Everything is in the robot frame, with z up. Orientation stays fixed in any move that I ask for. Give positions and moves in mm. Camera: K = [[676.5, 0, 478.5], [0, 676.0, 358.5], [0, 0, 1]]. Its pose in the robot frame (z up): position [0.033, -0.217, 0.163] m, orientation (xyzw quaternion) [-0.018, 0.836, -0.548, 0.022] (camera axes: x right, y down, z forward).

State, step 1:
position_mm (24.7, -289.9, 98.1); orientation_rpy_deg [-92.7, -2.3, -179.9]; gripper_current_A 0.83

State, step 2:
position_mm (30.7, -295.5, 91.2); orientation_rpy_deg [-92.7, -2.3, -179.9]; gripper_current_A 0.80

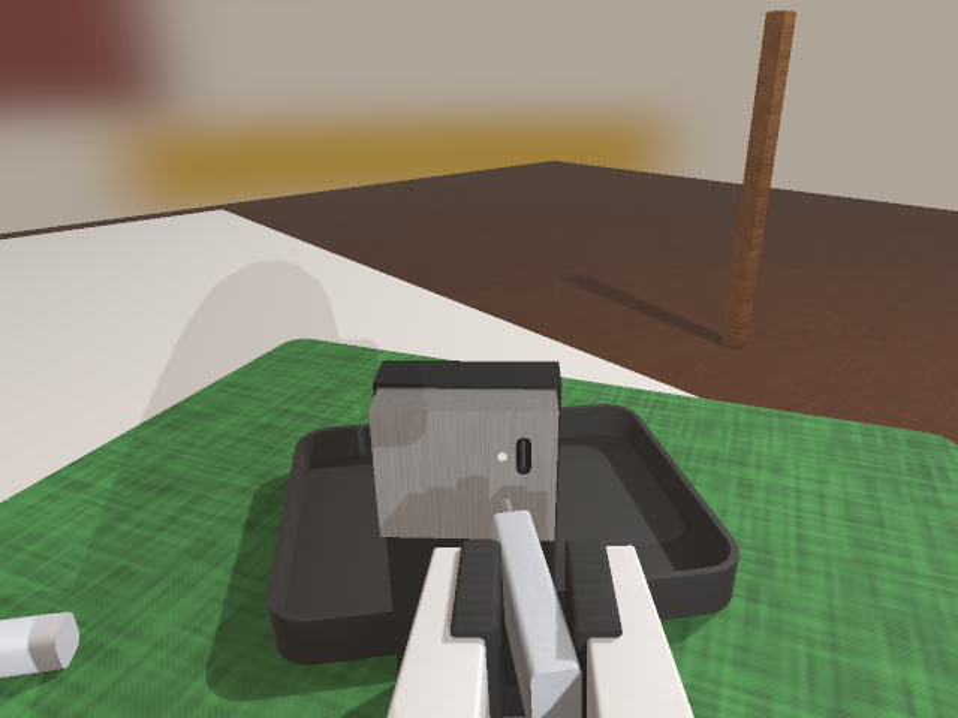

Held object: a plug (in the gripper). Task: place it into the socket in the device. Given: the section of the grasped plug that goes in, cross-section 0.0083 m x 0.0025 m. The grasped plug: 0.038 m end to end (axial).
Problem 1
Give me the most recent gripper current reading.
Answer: 0.80 A

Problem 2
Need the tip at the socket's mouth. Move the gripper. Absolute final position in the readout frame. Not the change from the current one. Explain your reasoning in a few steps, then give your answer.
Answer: Now at (30.7, -295.5, 91.2)
Move by (-3.4, -24.7, -2.9)
x: 30.7 - 3.4 = 27.3
y: -295.5 - 24.7 = -320.2
z: 91.2 - 2.9 = 88.3
=> (27.3, -320.2, 88.3)
